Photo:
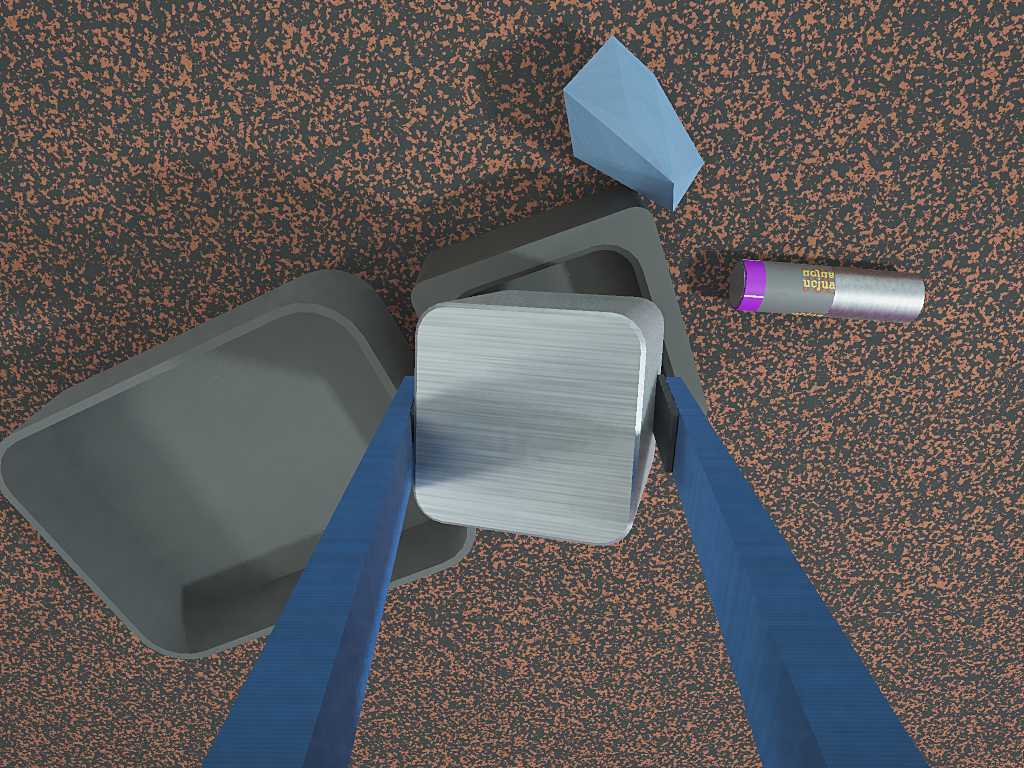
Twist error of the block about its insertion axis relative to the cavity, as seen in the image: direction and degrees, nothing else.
clockwise 20°

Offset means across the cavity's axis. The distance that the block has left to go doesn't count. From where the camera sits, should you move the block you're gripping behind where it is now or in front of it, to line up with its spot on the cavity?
In front

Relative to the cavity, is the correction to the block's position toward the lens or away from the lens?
Toward the lens

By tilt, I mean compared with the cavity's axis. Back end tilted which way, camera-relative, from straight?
Toward the camera.

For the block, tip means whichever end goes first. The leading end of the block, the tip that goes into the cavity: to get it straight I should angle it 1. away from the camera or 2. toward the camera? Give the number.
2

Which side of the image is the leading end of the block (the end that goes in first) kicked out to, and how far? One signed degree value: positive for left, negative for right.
-12°

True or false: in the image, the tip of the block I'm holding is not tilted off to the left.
True

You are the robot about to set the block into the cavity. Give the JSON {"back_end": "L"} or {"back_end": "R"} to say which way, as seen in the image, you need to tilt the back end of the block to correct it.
{"back_end": "R"}
